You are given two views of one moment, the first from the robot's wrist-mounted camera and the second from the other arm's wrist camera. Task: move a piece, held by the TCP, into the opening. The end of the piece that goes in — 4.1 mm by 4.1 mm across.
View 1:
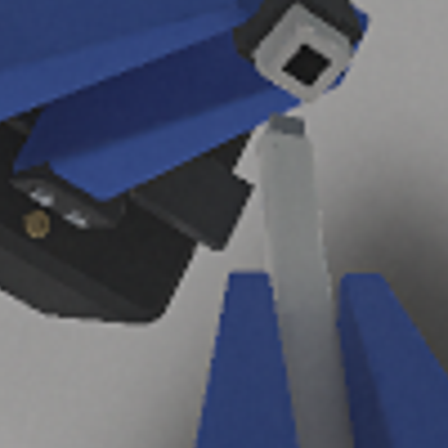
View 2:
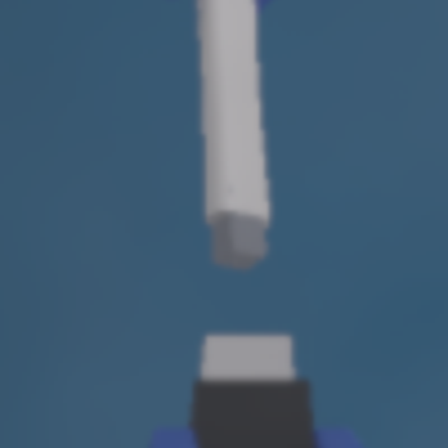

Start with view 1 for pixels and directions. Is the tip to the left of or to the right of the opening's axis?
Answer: Left
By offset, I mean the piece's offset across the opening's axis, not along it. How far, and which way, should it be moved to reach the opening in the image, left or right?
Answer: 5 mm right
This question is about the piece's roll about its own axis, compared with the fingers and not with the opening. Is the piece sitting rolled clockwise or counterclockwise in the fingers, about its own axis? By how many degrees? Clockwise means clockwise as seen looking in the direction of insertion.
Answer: Unclear from this view: probably between 31.0 deg clockwise and 2.0 deg counterclockwise. I'd look again from closer, or from another side.
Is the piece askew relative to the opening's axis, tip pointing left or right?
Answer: Right
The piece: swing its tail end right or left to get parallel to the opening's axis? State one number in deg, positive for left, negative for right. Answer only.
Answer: -4.8
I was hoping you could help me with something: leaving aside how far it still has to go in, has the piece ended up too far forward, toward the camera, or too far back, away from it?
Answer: back
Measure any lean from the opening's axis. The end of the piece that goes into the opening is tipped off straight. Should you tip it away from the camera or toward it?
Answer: away
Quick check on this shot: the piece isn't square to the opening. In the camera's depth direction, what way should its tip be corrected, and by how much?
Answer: Away from the camera, 3.2°
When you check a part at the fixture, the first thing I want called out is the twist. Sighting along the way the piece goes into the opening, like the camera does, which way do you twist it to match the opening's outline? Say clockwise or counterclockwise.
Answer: clockwise
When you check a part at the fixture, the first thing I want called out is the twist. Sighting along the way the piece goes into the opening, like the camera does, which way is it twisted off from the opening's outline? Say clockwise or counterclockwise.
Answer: counterclockwise
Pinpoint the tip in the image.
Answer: (282, 127)
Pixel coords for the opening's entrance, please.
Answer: (306, 65)
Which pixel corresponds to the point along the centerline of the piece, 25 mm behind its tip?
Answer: (295, 254)
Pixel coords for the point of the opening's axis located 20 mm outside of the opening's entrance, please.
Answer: (330, 144)
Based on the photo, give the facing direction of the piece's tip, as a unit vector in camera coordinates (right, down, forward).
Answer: [0.00, -0.46, 0.89]
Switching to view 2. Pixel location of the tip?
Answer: (239, 260)
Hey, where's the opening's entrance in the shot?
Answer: (244, 353)
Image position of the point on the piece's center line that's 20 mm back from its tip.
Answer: (231, 99)
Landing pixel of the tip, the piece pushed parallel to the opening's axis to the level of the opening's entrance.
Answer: (243, 327)
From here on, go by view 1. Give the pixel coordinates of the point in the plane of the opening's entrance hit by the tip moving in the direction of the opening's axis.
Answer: (274, 96)
